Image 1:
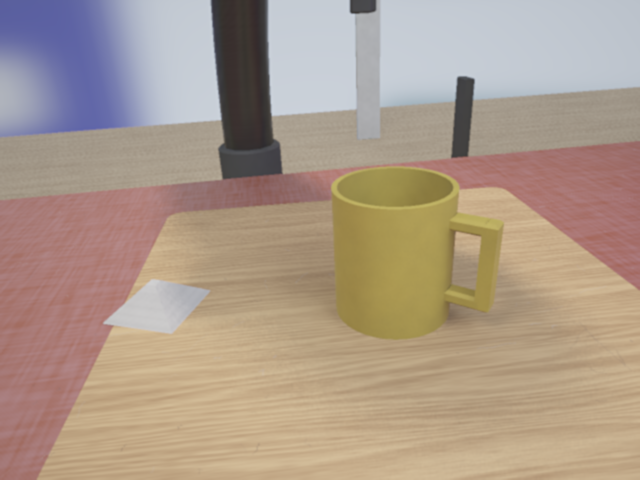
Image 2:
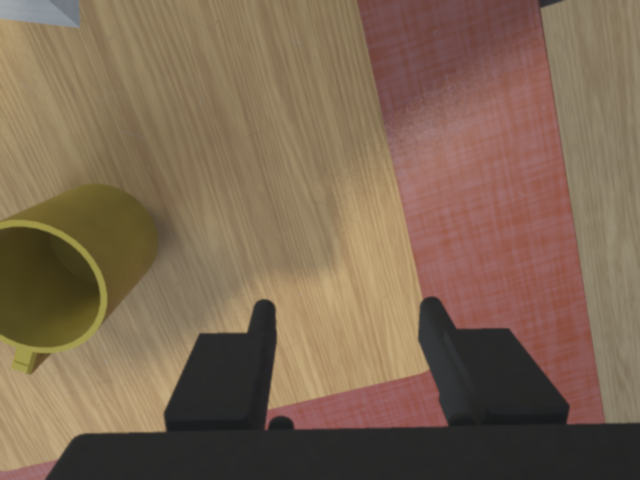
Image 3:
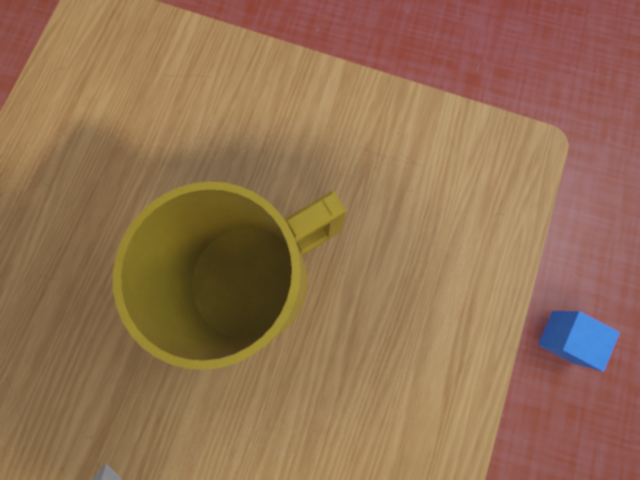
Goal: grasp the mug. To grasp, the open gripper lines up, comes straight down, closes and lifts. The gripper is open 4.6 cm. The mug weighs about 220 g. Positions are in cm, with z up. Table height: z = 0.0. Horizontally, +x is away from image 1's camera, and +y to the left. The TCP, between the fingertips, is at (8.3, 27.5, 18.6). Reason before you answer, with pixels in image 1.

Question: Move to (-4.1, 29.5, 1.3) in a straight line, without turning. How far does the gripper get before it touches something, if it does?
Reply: Path of the gripper's tip: (363, 13) to (353, 262)
Height above the table: 18.6 cm to 1.3 cm
After 15.1 cm, a finger hits the mug at (366, 169).
Answer: About 15.1 cm
